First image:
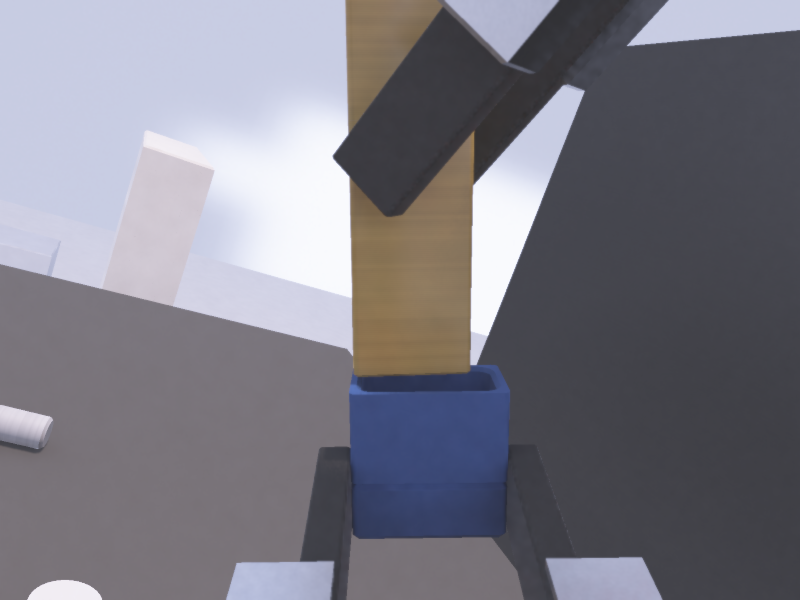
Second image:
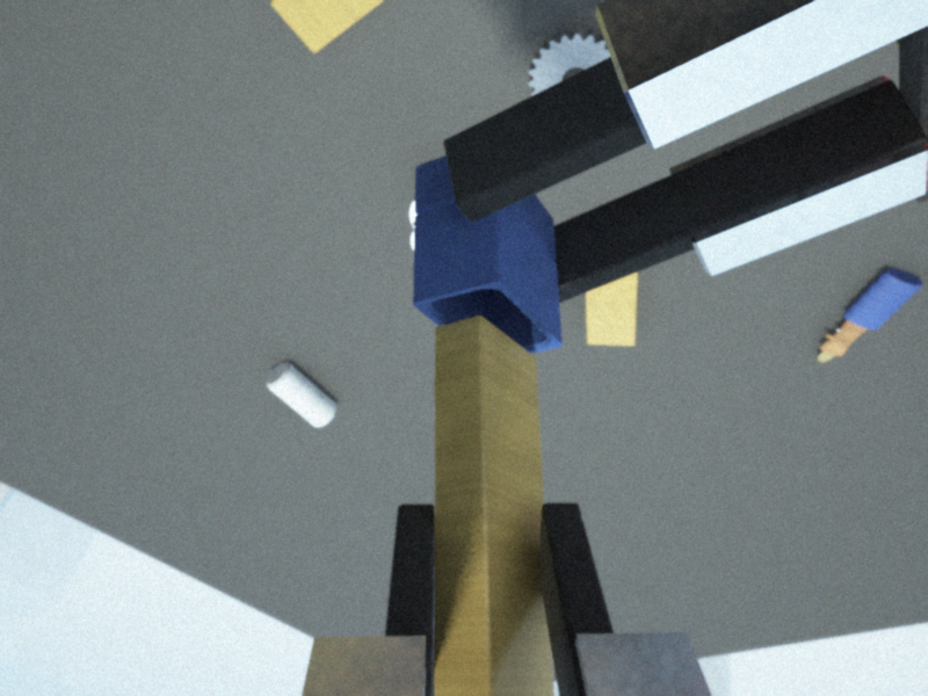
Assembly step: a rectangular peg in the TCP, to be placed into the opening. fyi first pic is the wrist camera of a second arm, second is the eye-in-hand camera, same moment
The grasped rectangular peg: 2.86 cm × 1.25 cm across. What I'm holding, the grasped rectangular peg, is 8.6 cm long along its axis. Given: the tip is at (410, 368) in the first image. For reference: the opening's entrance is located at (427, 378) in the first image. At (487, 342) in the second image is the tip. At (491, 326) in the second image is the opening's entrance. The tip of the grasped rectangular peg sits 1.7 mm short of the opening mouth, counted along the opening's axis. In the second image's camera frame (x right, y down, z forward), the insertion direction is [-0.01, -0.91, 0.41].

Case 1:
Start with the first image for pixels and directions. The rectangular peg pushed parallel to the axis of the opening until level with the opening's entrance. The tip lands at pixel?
(410, 374)

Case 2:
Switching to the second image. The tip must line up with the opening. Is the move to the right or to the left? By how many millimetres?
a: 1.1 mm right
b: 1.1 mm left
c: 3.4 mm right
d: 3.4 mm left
a

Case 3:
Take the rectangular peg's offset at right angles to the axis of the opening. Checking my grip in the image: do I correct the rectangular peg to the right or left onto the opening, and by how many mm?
Right, 1.1 mm

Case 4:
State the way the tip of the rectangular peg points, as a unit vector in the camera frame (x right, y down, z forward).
[-0.01, -0.91, 0.41]

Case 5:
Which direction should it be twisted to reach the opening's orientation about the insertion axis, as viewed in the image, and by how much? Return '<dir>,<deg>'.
clockwise,4

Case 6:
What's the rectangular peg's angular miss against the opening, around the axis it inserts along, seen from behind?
4 degrees counterclockwise

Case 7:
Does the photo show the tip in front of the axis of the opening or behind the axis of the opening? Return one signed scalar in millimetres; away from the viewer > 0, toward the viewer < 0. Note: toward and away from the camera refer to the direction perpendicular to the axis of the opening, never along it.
5.1

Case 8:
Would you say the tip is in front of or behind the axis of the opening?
behind

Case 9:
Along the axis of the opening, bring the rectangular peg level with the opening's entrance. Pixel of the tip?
(487, 335)

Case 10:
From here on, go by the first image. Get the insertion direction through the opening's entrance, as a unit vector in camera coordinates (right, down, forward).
[0.01, 0.98, 0.21]

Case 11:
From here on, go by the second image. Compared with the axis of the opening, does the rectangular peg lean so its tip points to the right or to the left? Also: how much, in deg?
0 degrees

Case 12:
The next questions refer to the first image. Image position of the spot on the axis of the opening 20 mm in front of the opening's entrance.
(427, 299)

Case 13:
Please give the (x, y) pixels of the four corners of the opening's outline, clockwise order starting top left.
(362, 369), (488, 367), (498, 389), (359, 390)

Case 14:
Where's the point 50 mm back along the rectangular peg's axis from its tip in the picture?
(409, 164)

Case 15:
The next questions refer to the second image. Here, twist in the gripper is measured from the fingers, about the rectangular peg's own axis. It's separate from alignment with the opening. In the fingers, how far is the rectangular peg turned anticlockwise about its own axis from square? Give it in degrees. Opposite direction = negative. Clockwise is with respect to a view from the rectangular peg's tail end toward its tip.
32

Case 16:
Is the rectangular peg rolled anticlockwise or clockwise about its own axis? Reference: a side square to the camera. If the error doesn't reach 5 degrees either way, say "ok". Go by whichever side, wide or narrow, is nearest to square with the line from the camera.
anticlockwise

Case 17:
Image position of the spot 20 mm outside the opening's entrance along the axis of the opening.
(494, 407)

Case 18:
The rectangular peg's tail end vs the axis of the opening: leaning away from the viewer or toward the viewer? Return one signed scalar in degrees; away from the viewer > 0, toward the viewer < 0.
0

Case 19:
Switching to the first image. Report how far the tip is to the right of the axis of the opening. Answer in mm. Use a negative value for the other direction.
-4.3

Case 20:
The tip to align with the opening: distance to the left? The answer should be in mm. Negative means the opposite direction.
-4.3
